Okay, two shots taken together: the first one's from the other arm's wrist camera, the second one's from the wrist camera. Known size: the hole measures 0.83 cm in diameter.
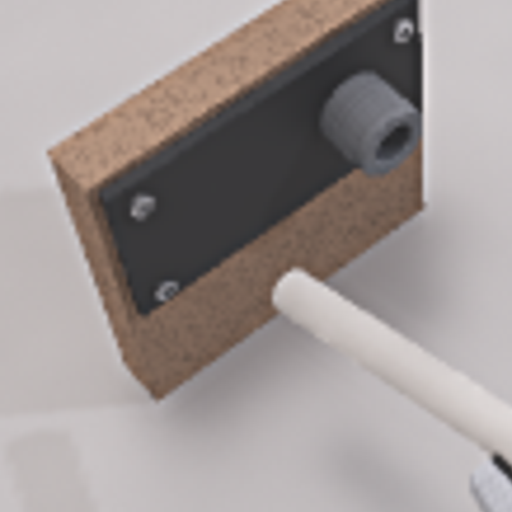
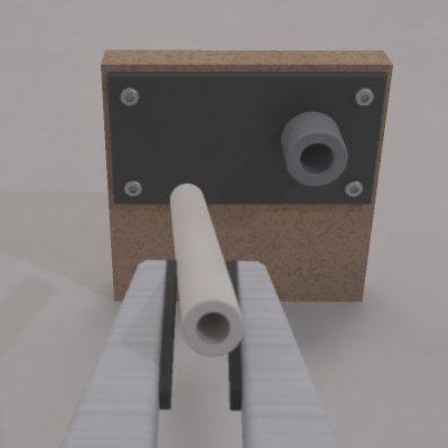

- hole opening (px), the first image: (394, 145)
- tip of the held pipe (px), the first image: (291, 291)
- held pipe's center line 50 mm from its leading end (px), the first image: (483, 419)
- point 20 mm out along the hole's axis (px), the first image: (467, 211)
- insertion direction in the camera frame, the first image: [-0.67, -0.64, 0.38]
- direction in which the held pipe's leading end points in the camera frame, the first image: [-0.67, -0.43, 0.61]
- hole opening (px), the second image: (317, 159)
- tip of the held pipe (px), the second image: (187, 200)
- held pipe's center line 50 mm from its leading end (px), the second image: (198, 256)
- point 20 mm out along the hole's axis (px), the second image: (329, 199)
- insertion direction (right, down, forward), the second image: [0.00, -0.48, 0.88]
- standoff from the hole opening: 8 mm
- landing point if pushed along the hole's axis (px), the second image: (187, 183)
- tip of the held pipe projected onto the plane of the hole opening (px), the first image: (262, 261)

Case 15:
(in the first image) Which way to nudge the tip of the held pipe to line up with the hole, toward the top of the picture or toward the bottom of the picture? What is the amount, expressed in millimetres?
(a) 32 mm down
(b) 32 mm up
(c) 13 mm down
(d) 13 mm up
b

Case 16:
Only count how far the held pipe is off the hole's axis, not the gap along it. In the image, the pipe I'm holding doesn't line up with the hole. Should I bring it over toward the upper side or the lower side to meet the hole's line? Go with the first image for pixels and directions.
upper

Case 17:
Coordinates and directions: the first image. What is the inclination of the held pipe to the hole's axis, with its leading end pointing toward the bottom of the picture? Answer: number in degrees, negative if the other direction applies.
9

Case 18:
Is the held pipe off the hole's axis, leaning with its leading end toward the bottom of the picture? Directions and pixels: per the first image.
yes

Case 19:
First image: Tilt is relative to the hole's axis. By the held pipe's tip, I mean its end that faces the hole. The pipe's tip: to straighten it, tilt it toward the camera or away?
Toward, by 16°.

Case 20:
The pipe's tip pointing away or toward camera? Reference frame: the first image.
away

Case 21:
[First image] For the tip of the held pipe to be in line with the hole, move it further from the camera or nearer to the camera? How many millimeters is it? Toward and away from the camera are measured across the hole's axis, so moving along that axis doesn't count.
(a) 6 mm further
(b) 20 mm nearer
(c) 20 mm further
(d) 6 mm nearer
a

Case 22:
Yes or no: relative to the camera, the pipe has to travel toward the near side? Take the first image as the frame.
No
